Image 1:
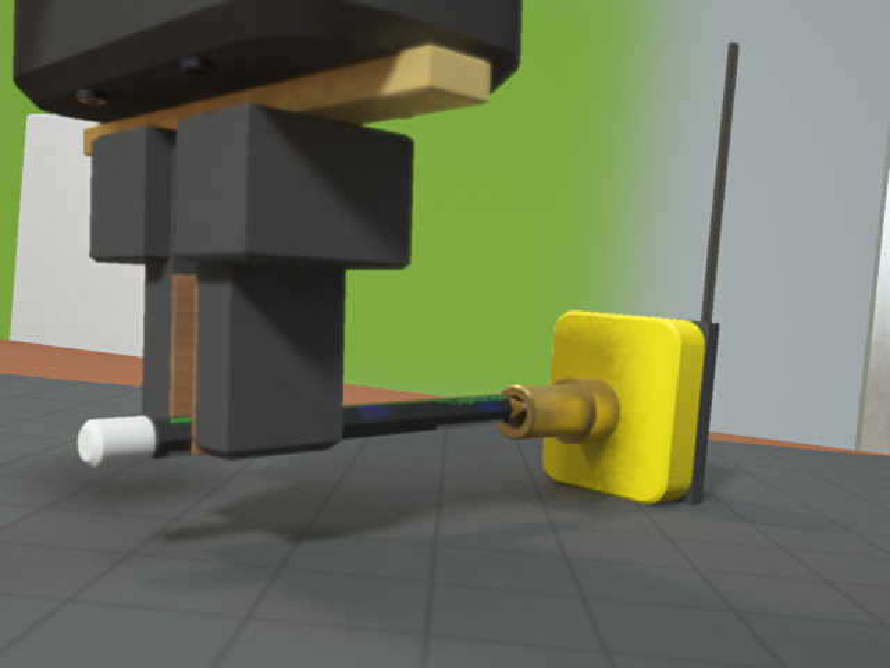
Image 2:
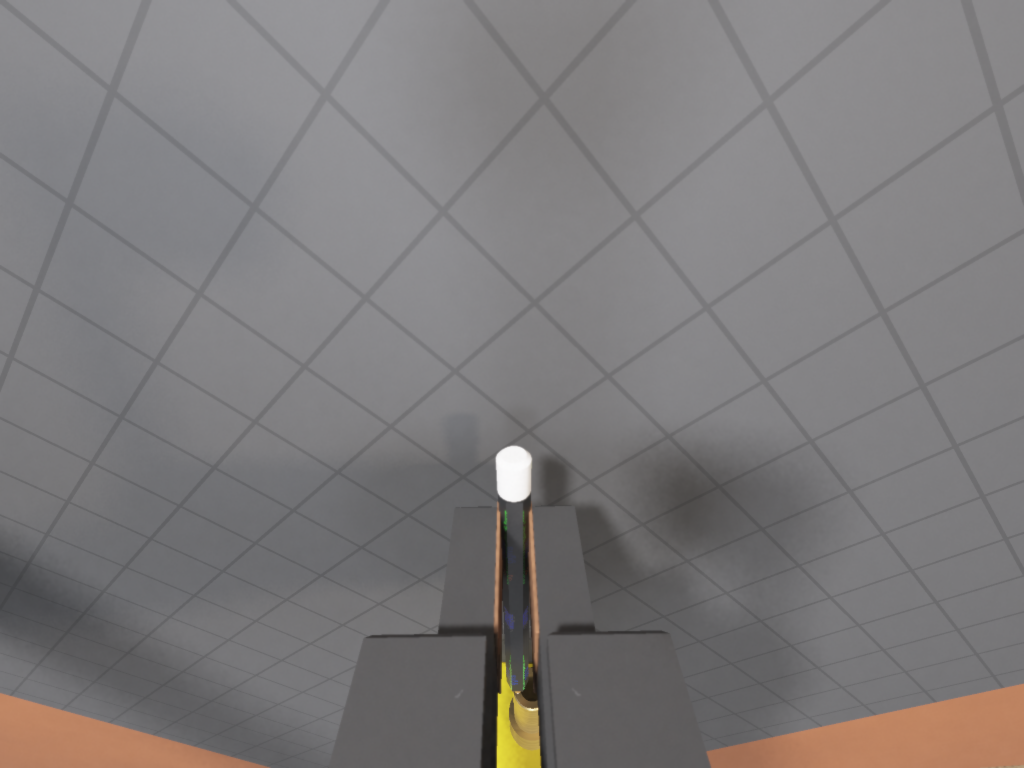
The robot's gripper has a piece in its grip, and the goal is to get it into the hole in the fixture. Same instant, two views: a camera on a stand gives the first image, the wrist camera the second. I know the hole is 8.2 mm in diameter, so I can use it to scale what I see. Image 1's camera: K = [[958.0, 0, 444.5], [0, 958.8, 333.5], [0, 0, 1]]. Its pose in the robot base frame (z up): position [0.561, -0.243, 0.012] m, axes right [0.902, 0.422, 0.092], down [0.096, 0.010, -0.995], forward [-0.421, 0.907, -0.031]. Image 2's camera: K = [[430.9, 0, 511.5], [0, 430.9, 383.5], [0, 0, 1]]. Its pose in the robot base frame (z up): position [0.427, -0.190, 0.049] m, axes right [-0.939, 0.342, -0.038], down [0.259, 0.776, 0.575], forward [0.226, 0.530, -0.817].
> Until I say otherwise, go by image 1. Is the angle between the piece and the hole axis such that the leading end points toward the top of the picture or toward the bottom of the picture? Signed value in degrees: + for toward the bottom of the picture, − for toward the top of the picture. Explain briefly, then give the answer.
Leading end at (526, 406)
50 mm back along its center line: (365, 420)
If it were straight, that would be at (366, 409)
The difference has a component of 10.3 px toward the bottom of the picture
At about 5.08 px/mm, that's 10.3 / 5.08 = 2.0 mm
Its tail end leans asin(2.0 / 50) = 2° that way, so its leading end points toward the top of the picture
=> -2
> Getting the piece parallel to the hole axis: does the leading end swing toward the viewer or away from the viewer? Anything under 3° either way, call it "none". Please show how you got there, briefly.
If it were straight, the piece would be seen about 39° from end-on
It's seen about 40° from end-on
Its tail end leans 40 - 39 = 1° away from the viewer, so its leading end points toward the viewer
=> none
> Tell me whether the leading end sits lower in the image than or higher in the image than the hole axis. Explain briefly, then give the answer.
Leading end at (526, 406), hole at (513, 412)
Gap along the axis ≈ 1.5 mm
Pushed straight in, it lands at (530, 406)
Its miss has a component of 5.7 px toward the top of the picture
Scale that way ≈ 4.21 px/mm
Offset = 5.7 / 4.21 = 1.4 mm
=> Higher
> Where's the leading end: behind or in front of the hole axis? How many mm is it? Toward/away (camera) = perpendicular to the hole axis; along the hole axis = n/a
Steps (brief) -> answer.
Image 1: leading end at (526, 406), hole at (513, 412)
Image 2: leading end at (517, 692), hole at (531, 687)
Let g be the gap along the axis, d the offset away from image 1's camera, and s the offset downward in image 1
s ≈ -1.4 mm
In image 1 it looks -3.0 mm out along the axis: 0.64 g + 0.77 d = -3.0
In image 2 it looks -4.8 mm across the axis (right is positive): 0.98 d - 0.18 s = -4.8
Solving: g = 1.5 mm, d = -5.2 mm
=> In front, 5.2 mm
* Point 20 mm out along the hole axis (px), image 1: (456, 414)
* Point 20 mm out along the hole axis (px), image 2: (532, 661)
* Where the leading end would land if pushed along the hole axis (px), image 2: (517, 694)
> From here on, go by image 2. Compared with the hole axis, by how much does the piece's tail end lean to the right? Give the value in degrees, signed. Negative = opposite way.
0
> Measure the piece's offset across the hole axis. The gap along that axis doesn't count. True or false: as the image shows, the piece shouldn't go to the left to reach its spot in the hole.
True
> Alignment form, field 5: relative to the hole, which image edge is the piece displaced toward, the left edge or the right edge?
Left edge
